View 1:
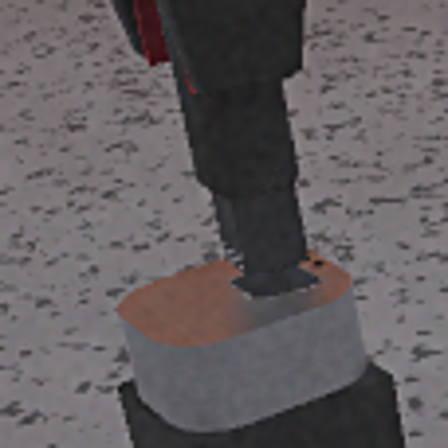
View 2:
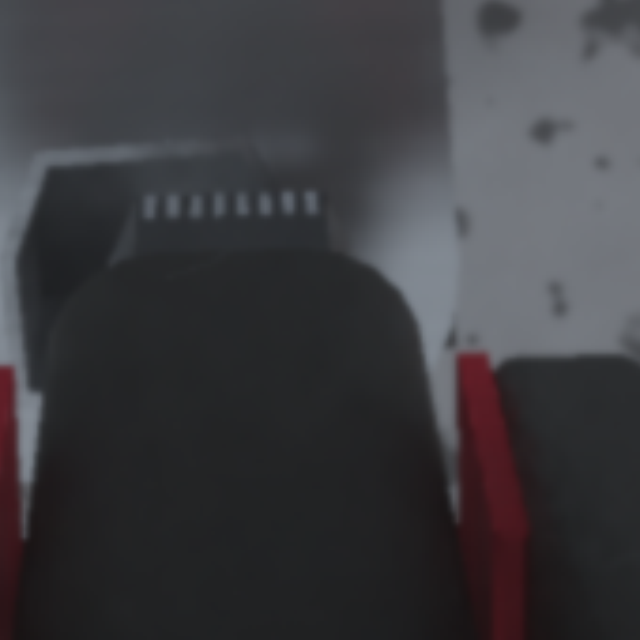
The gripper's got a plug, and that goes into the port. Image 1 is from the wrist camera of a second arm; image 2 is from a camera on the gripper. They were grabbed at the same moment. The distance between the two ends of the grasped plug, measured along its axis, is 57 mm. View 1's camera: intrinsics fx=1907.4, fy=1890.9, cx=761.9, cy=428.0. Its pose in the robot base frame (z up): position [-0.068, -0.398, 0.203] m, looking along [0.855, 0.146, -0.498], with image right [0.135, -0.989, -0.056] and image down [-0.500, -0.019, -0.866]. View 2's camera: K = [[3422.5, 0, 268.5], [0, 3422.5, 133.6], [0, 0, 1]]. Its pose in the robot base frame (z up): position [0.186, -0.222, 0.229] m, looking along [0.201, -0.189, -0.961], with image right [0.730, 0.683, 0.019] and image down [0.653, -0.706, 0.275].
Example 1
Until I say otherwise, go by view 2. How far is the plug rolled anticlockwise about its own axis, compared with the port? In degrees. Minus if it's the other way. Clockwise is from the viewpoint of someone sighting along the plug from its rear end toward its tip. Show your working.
Across its tip, its midline runs from (101, 303) to (364, 295)
Matched to the port, that would run from (102, 309) to (364, 289)
So it's rolled about 3° clockwise
Answer: -3
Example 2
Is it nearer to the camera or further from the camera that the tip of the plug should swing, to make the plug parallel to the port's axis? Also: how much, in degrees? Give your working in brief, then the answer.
Tip at (233, 299)
30 mm back along its center line: (240, 529)
If it were straight, that would be at (239, 531)
The difference has a component of 1.0 px nearer to the camera
At about 22.33 px/mm, that's 1.0 / 22.33 = 0.0 mm
Its rear end leans asin(0.0 / 30) = 0° that way
Answer: 0°
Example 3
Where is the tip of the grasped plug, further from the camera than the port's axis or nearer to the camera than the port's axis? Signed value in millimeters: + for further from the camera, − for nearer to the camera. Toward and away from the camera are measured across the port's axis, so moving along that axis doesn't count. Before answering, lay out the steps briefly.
View 2: tip at (233, 299), port at (153, 271)
View 1: tip at (265, 258), port at (273, 280)
Let g be the gap along the axis, d the offset away from view 2's camera, and s the offset to the right in view 2
s ≈ 4.0 mm
In view 2 it looks 1.2 mm out along the axis: 0.31 g + 0.95 d - 0.03 s = 1.2
In view 1 it looks 3.9 mm out along the axis: 0.92 g + 0.12 d + 0.38 s = 3.9
Solving: g = 2.5 mm, d = 0.6 mm
Answer: +0.6
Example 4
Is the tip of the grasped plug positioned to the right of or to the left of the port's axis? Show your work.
Tip at (233, 299), port at (153, 271)
Gap along the axis ≈ 2.6 mm
Pushed straight in, it lands at (232, 282)
Its miss has a component of 79.1 px to the right
Scale that way ≈ 19.71 px/mm
Offset = 79.1 / 19.71 = 4.0 mm
Answer: Right
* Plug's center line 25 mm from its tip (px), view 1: (237, 126)
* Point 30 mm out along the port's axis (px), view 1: (240, 120)
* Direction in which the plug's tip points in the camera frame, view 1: [0.06, 0.87, 0.50]
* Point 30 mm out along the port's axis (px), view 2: (144, 494)
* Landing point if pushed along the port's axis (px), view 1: (268, 271)
